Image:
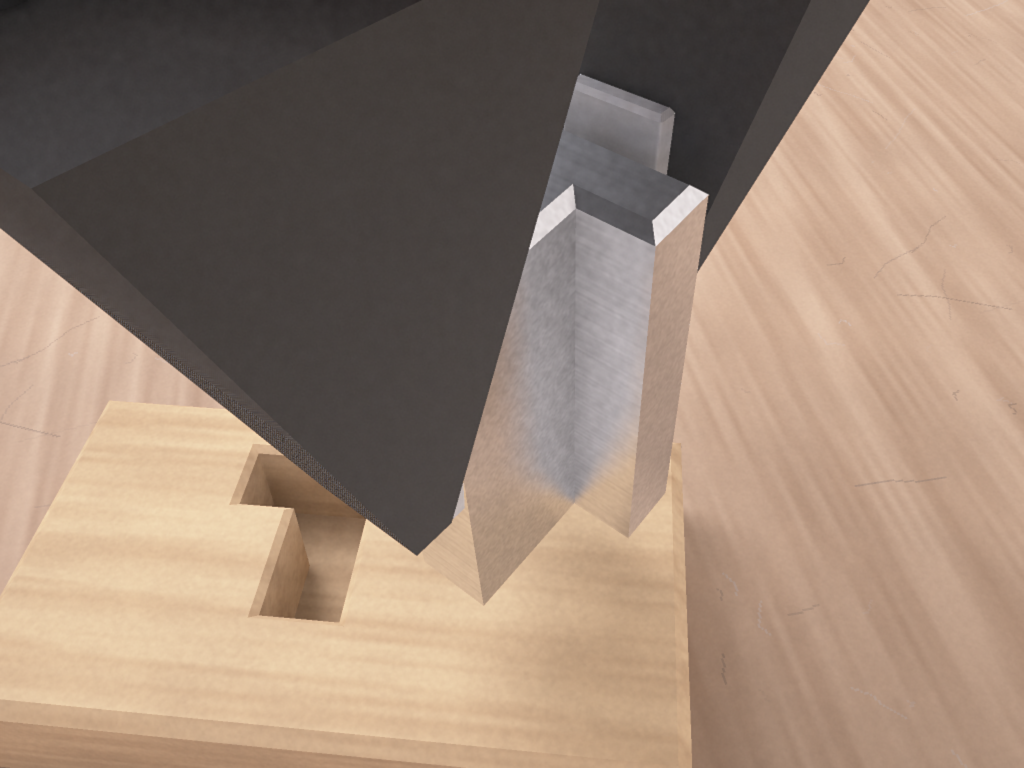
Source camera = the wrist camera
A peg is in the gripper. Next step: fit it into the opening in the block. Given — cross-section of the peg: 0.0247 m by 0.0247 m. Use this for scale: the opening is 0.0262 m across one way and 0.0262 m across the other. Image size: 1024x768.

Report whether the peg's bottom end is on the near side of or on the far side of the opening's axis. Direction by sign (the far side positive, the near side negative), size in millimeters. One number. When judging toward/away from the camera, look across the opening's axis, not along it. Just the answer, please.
-12

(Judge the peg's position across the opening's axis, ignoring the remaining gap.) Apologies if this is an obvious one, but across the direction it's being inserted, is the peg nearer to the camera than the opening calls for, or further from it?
nearer

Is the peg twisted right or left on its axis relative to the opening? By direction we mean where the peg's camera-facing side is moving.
Left

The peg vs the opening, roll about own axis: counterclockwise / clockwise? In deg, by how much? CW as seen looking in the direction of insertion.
Clockwise, 34 degrees

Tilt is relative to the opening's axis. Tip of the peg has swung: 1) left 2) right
2

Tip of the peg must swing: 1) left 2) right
1

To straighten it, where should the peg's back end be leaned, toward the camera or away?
It should be leaned away from the camera.

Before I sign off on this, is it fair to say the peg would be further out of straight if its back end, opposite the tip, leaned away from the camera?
No

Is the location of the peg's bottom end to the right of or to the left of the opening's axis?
Right

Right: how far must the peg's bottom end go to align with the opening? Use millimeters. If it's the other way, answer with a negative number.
-25

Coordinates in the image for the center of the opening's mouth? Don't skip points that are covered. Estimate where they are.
(322, 529)

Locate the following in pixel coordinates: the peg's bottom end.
(522, 514)

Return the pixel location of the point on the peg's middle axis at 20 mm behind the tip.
(514, 414)

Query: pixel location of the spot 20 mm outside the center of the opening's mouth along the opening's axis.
(298, 433)

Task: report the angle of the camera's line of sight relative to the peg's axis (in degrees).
31 degrees

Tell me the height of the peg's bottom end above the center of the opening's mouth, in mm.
13 mm

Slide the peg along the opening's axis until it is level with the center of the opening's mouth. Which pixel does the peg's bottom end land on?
(521, 573)

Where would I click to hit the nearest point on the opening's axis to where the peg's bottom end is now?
(307, 469)

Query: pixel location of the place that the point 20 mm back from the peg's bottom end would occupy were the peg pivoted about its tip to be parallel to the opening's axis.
(522, 401)

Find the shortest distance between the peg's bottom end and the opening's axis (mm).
28 mm
